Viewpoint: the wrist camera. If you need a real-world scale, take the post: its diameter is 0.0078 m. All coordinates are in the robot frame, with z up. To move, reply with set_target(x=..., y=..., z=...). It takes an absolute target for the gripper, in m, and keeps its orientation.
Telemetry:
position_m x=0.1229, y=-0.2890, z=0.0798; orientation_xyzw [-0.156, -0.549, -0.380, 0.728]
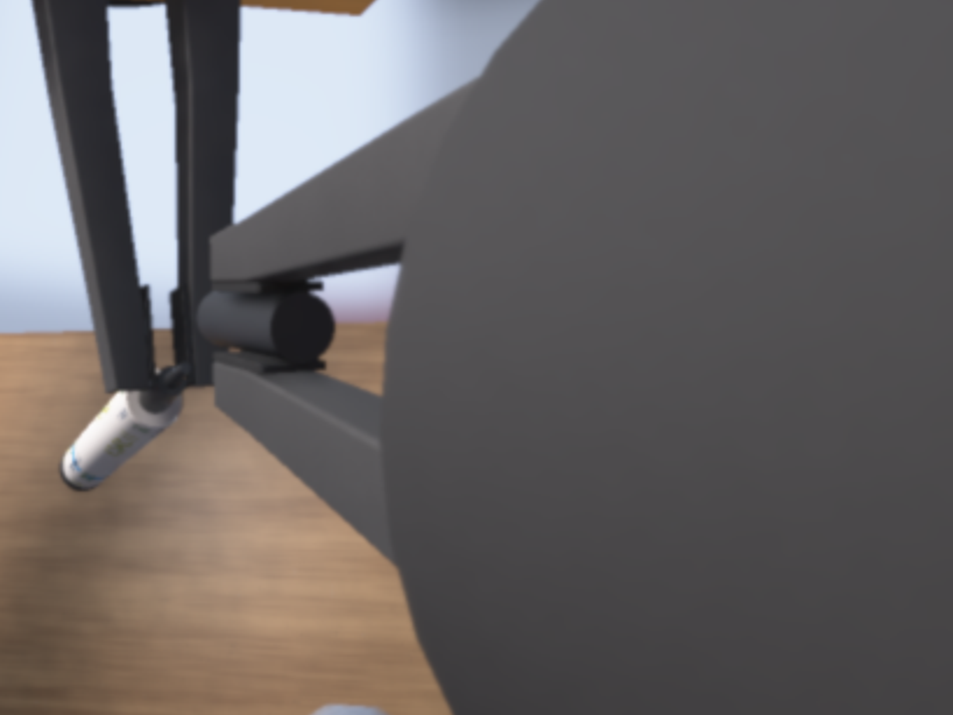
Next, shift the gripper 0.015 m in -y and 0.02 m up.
set_target(x=0.1229, y=-0.3040, z=0.0998)

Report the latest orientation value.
[-0.156, -0.549, -0.380, 0.728]
